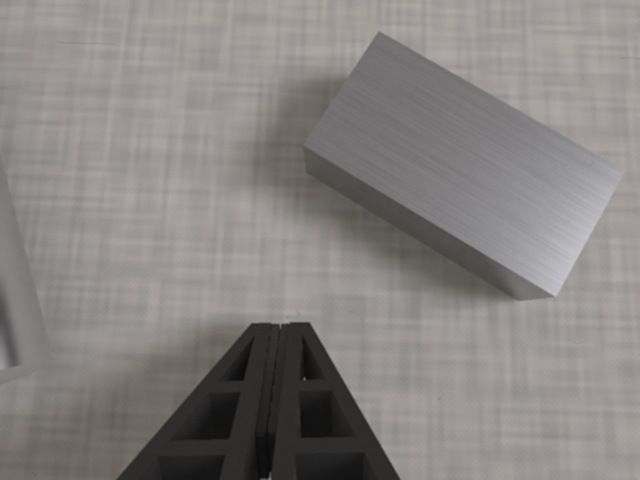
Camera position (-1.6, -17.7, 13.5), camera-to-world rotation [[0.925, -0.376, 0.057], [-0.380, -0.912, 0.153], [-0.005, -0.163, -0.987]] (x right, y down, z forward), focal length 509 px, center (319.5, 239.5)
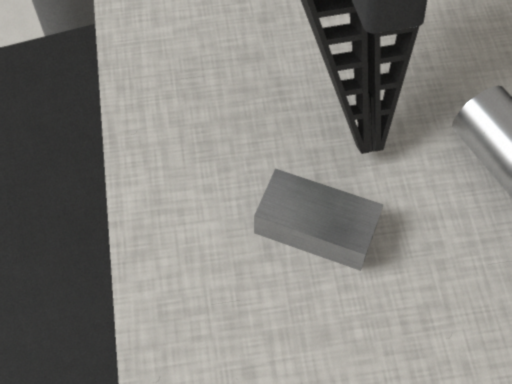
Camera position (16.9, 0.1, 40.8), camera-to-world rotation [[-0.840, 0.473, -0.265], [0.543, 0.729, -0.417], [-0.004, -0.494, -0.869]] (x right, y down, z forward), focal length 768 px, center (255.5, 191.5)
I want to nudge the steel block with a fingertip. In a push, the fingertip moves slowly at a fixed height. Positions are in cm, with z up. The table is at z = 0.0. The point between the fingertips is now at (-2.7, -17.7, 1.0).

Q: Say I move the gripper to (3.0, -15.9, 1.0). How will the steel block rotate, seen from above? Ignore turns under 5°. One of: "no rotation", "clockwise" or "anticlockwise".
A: anticlockwise
